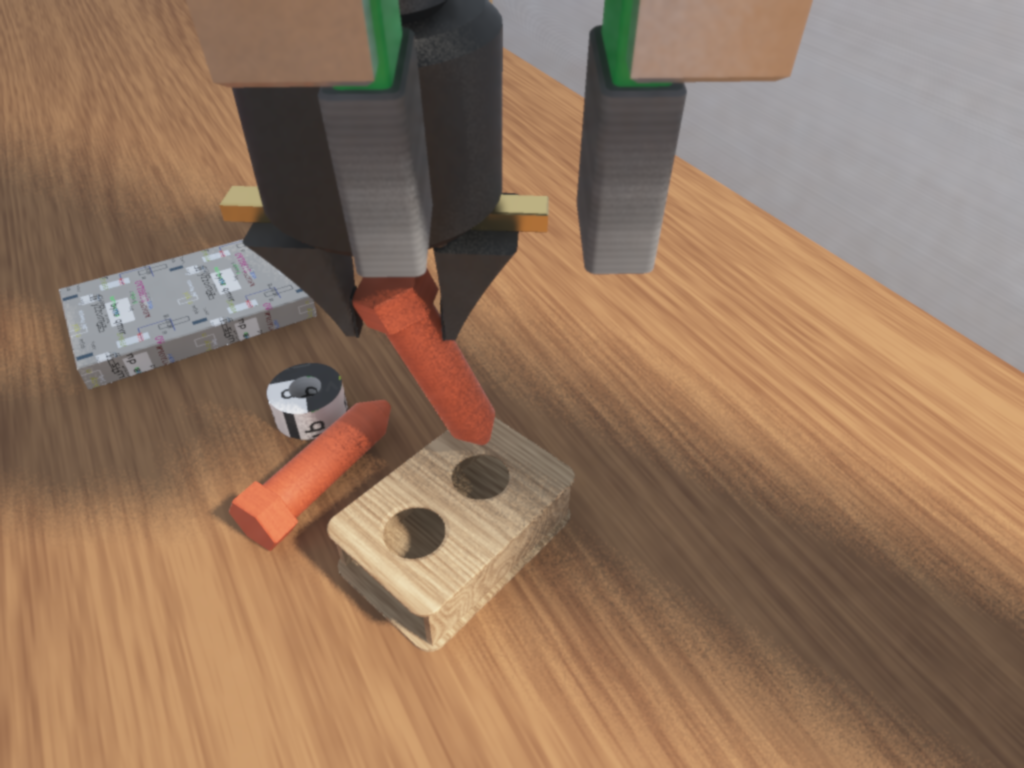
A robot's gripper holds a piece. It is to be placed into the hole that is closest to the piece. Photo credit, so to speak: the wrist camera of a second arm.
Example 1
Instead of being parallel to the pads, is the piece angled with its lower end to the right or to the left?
Right

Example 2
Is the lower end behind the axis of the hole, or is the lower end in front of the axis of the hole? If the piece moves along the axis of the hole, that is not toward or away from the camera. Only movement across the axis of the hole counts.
Behind

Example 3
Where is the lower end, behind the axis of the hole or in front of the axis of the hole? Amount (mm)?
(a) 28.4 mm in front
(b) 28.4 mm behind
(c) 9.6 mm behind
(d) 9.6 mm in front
c

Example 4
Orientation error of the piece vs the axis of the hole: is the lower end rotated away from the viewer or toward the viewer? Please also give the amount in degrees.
Toward, 2°

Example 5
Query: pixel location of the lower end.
(483, 439)

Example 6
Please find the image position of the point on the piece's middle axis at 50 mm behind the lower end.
(425, 345)

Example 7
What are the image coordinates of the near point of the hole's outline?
(481, 498)

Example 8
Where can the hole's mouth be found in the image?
(480, 474)

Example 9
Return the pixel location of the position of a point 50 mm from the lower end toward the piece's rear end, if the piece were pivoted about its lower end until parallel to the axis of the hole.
(481, 338)

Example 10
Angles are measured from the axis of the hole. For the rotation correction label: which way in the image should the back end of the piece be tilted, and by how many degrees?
Right, 22°

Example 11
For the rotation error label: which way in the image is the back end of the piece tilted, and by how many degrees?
Left, 22°

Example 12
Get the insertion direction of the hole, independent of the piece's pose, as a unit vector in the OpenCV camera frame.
[-0.01, 0.72, 0.69]

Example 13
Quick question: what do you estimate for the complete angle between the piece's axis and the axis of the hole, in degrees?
22°

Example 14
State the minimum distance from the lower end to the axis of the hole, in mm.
9.8 mm
